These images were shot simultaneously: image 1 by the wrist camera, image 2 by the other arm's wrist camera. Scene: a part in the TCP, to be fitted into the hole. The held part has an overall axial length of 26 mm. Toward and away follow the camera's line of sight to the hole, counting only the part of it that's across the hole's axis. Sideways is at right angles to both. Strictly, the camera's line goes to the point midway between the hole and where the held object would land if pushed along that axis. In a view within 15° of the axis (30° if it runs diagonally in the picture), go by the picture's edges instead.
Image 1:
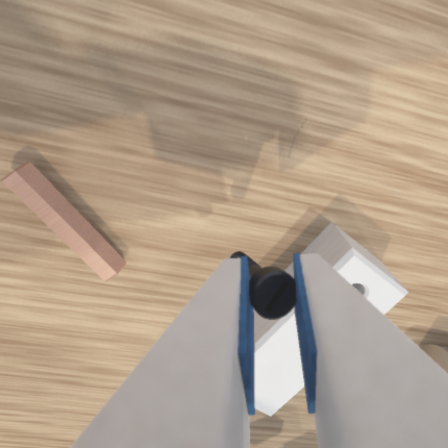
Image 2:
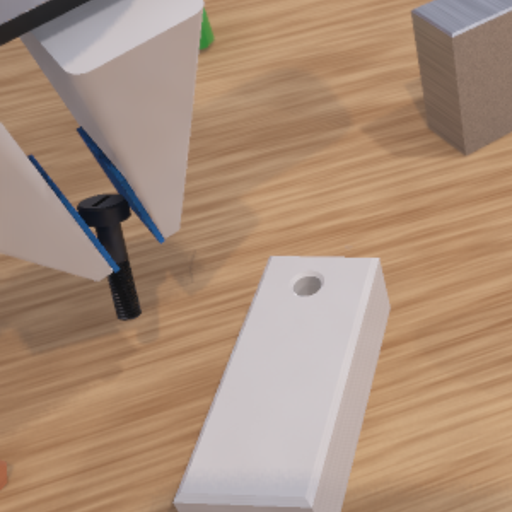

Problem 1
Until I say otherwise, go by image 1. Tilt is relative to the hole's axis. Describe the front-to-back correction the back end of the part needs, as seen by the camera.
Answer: Leaning away from the camera
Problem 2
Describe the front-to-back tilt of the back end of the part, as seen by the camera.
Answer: Leaning toward the camera
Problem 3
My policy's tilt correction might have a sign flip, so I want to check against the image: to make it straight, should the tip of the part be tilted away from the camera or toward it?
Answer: The tip should be tilted toward the camera.
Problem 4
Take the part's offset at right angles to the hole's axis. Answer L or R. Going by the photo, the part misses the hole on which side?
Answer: L
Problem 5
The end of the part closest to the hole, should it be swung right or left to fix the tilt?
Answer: It should be swung right.
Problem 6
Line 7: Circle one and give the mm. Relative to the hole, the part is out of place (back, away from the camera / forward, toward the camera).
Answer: Forward, toward the camera, 26 mm
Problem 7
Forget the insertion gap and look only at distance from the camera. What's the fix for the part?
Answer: Move it away from the camera.
